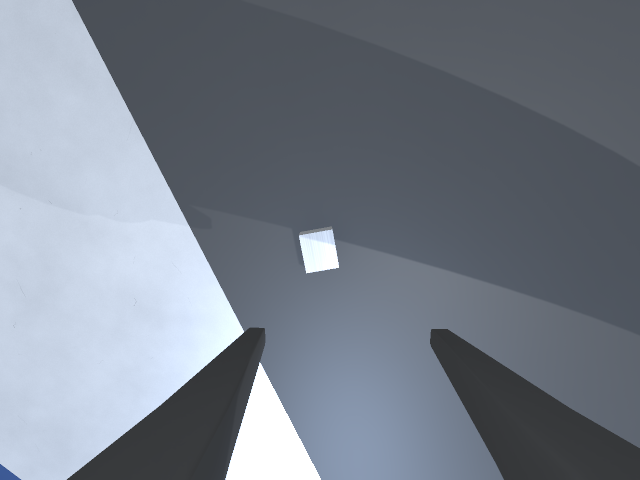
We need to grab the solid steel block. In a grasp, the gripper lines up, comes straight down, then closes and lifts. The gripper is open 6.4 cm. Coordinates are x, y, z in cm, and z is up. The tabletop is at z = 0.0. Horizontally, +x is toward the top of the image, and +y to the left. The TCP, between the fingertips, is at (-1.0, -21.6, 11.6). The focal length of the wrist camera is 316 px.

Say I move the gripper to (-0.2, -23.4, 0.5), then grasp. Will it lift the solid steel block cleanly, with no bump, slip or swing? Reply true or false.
false

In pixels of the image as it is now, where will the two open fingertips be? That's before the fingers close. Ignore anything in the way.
(317, 251) and (405, 251)

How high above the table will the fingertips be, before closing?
0.5 cm

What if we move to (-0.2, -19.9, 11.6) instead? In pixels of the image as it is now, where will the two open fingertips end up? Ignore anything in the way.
(221, 317) and (388, 318)

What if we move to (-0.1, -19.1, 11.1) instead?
(203, 307) and (364, 308)

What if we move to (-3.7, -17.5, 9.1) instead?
(191, 362) and (323, 363)

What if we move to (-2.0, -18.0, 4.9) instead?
(226, 296) and (332, 297)

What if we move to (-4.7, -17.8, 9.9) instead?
(191, 390) and (329, 391)

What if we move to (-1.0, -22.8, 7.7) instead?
(302, 298) and (429, 298)

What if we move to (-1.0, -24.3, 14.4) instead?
(337, 382) and (552, 384)

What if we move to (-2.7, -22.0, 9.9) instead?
(281, 353) and (424, 354)
